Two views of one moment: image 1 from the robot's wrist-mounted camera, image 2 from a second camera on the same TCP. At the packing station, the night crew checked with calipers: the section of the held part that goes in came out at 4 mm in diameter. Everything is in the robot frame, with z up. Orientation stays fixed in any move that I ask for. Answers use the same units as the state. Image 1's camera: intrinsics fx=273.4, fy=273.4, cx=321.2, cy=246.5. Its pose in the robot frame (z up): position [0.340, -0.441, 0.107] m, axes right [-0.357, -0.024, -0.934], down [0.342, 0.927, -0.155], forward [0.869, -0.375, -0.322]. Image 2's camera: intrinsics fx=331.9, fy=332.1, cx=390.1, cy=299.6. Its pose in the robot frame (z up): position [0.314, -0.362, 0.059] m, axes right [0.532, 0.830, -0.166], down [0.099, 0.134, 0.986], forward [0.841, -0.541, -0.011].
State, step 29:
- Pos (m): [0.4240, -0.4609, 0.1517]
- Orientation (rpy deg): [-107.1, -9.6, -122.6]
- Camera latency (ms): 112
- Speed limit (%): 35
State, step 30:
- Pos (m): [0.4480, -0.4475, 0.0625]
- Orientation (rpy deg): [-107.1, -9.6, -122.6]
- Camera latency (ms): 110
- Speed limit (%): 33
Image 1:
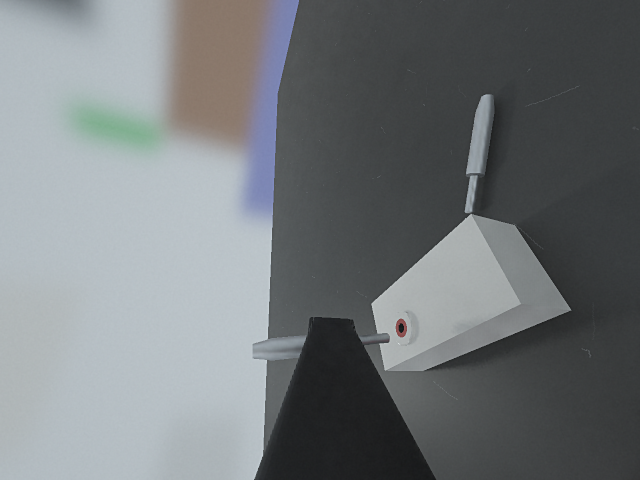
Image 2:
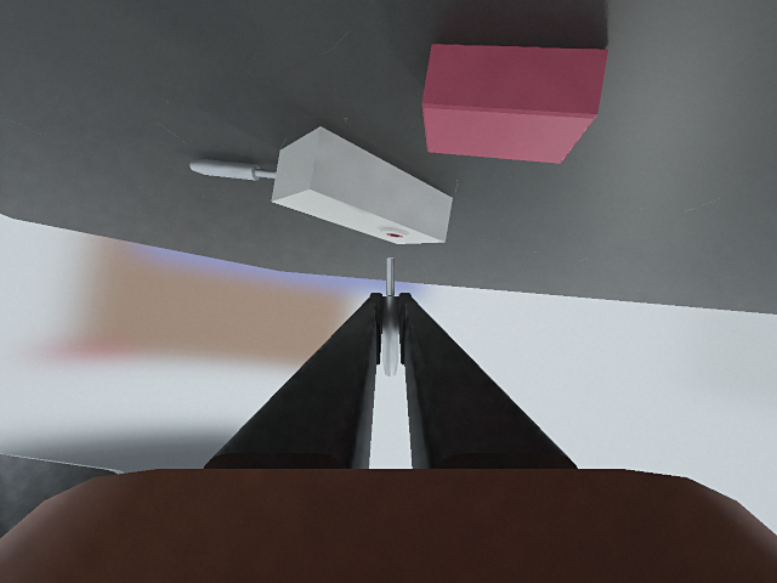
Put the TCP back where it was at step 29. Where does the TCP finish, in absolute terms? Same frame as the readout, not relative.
[0.4240, -0.4609, 0.1517]

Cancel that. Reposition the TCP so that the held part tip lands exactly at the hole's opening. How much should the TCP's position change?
[0.0081, -0.0053, -0.0127]

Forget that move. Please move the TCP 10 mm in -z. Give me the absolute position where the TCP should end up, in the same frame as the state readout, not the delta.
[0.4480, -0.4475, 0.0525]
